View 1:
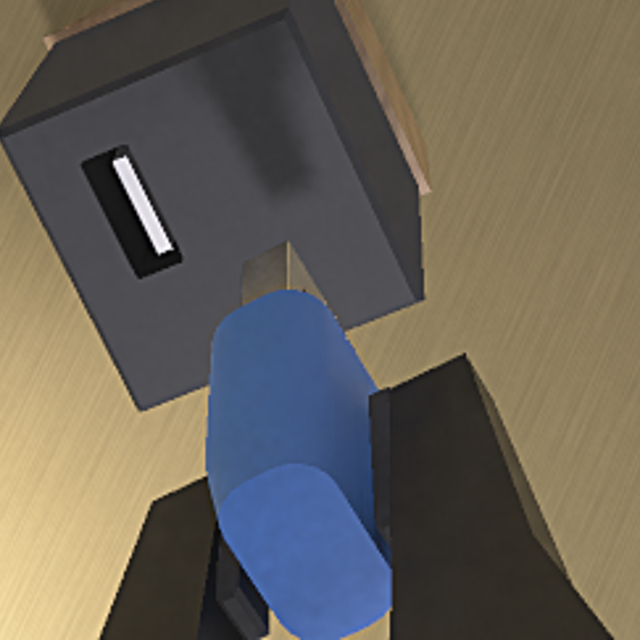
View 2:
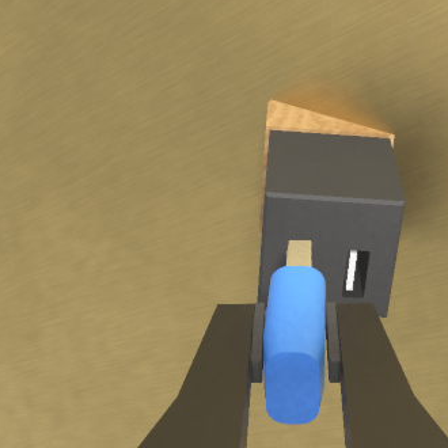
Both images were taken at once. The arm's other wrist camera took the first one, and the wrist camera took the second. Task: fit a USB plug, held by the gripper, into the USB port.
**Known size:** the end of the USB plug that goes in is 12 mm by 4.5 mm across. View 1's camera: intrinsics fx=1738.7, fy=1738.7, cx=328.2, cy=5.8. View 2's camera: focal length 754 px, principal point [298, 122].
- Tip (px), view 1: [299, 307]
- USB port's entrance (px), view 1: [132, 212]
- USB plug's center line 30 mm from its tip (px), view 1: [306, 516]
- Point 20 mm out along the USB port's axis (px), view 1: [96, 305]
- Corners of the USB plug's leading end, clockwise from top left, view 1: [240, 262], [287, 238], [357, 352], [310, 375]
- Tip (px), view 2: [300, 266]
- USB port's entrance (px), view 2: [355, 274]
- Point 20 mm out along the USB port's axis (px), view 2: [362, 338]
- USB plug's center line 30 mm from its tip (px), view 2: [293, 370]
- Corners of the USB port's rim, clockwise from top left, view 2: [347, 249], [370, 251], [363, 298], [341, 296]
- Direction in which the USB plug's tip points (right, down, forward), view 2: [0.04, -0.36, 0.93]
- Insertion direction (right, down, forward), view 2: [0.00, -0.43, 0.90]
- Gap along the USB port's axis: 11.8 mm
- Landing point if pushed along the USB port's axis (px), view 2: [300, 232]
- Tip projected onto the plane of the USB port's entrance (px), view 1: [305, 252]
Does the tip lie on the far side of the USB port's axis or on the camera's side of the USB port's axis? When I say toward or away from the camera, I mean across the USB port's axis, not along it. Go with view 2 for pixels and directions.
Camera's side
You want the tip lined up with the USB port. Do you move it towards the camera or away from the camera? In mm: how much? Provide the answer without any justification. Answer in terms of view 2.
Away, 11.4 mm
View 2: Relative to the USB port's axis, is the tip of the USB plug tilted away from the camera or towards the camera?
Away
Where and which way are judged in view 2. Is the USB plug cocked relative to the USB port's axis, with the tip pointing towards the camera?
No
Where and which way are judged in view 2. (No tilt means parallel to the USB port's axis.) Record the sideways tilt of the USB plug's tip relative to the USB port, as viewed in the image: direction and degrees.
Right, 2°
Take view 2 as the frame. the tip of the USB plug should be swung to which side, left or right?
left
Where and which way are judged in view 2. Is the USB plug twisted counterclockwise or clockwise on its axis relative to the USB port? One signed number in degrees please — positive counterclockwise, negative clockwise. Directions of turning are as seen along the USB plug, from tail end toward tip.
5
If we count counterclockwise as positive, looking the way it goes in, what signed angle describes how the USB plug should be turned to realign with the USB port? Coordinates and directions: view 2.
-5°
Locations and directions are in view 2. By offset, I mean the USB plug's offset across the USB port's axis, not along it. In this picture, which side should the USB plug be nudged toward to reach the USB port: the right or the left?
It should be nudged toward the right.
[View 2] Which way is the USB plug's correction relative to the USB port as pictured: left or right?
Right
